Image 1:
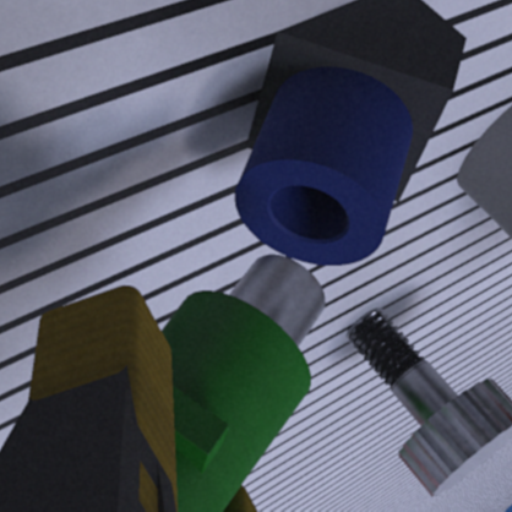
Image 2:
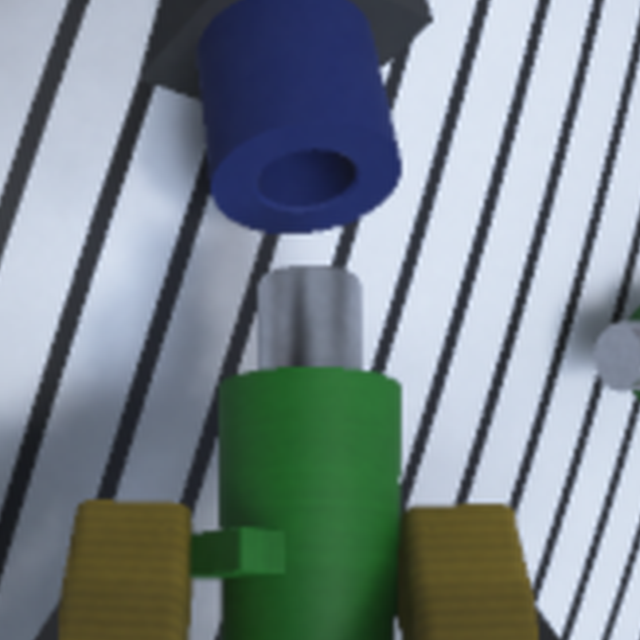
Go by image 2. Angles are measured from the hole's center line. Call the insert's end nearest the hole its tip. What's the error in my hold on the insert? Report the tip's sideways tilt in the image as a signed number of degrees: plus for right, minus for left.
8.5°
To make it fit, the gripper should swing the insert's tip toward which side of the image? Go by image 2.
Left
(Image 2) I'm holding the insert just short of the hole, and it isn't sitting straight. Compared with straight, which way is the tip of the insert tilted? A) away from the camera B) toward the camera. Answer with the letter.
B
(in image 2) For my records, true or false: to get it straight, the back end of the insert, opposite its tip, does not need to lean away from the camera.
True
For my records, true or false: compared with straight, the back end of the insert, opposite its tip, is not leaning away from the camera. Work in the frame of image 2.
False
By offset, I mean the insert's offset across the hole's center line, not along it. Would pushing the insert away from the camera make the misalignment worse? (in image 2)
No
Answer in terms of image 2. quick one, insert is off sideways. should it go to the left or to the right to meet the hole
to the right
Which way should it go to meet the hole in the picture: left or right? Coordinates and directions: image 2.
Right
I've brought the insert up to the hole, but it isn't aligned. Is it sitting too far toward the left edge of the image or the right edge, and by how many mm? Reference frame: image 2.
The left edge, 1.0 mm
